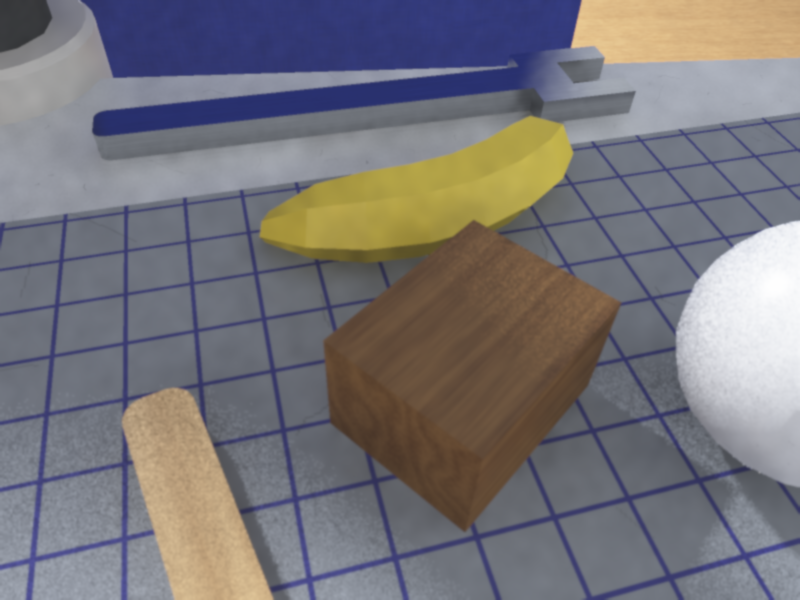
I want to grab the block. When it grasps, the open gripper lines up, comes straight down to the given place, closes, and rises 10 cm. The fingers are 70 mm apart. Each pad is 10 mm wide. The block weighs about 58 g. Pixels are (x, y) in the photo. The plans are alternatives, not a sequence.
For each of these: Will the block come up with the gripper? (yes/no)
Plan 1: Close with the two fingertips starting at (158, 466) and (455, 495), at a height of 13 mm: no
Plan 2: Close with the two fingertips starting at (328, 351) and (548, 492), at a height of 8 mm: yes
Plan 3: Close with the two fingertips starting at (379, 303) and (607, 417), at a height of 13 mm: yes
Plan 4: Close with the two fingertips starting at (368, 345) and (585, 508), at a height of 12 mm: yes
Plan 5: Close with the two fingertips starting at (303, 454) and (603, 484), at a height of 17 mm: no
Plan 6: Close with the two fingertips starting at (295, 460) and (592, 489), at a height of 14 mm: no
